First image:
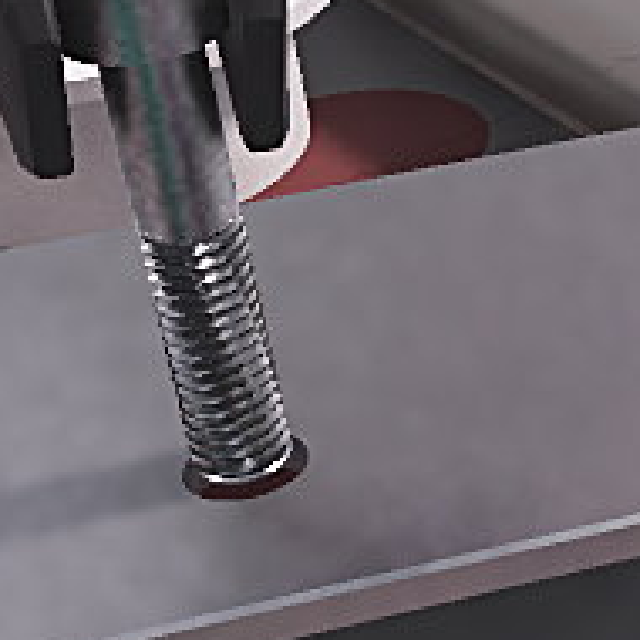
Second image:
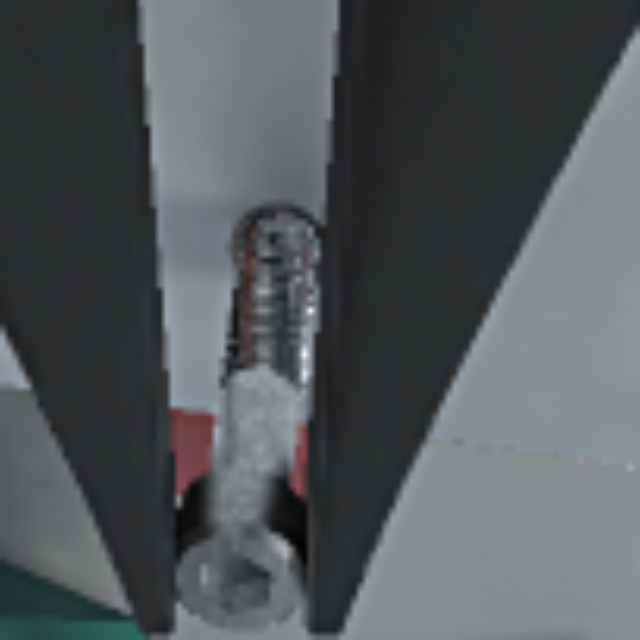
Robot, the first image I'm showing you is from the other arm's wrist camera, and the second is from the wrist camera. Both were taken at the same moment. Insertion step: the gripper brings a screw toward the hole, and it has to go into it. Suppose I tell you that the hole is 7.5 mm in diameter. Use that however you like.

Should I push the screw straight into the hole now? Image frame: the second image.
Yes. It's lined up and straight, so slide it straight in.
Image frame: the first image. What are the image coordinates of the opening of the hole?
(245, 465)
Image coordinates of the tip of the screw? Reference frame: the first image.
(243, 459)
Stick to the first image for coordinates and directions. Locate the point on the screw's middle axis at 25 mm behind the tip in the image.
(156, 79)
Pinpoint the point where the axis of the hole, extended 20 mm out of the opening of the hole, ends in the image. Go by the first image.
(178, 166)
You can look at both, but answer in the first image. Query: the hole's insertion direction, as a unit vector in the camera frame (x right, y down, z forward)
[0.06, 0.86, 0.51]
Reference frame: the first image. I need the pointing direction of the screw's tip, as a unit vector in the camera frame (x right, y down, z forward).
[0.06, 0.86, 0.51]
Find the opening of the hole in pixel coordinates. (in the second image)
(280, 252)
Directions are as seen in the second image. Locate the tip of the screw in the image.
(280, 247)
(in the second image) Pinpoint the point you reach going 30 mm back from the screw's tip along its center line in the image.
(241, 547)
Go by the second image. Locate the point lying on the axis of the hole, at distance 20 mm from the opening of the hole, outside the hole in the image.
(256, 445)
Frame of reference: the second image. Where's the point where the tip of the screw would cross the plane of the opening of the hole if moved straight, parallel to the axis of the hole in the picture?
(280, 245)
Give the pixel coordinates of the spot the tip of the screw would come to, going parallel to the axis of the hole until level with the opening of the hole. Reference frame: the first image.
(244, 461)
